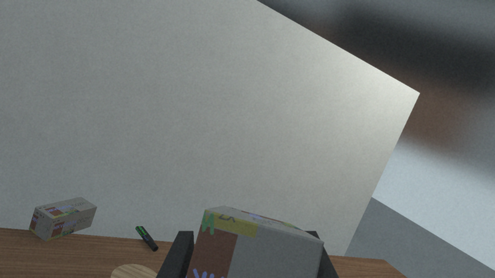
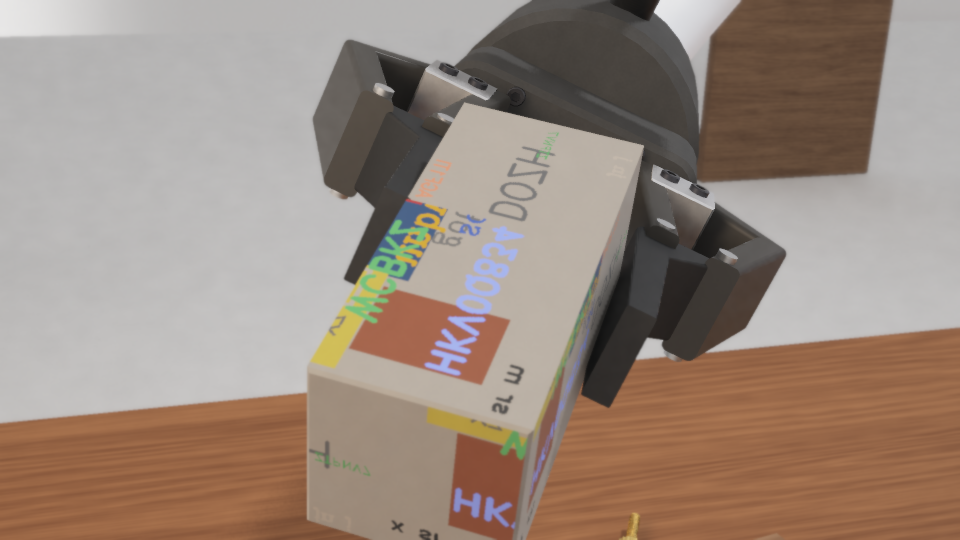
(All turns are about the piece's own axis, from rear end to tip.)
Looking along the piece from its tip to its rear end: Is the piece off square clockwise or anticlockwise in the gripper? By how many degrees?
Anticlockwise, 15°
